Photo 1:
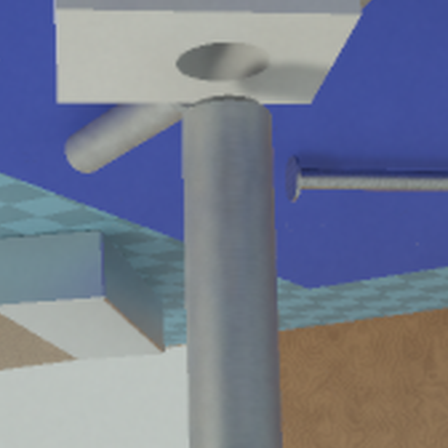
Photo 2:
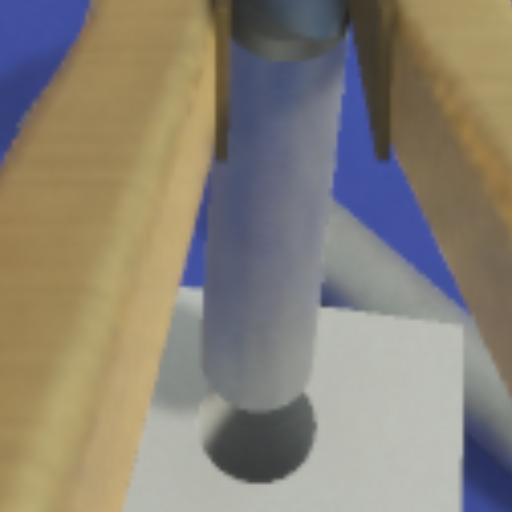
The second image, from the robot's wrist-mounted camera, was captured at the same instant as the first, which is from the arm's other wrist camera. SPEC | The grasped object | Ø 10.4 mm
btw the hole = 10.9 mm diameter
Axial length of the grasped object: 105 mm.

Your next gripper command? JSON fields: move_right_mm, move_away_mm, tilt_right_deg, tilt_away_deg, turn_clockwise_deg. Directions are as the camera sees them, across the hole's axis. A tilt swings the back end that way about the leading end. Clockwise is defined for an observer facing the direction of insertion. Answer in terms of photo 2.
{"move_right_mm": 0.3, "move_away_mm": -3.0, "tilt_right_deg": -2, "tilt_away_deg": 0, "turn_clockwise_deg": 0}
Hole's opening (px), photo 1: [223, 62]
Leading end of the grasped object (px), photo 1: [226, 108]
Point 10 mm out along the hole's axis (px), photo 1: [228, 146]
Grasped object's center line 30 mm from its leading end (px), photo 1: [233, 363]
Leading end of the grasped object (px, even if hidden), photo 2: [256, 363]
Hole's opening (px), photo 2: [256, 423]
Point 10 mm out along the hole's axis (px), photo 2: [259, 357]
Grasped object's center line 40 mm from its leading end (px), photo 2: [280, 63]
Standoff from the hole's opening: 4 mm
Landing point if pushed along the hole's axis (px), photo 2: [255, 390]
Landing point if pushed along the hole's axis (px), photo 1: [224, 73]
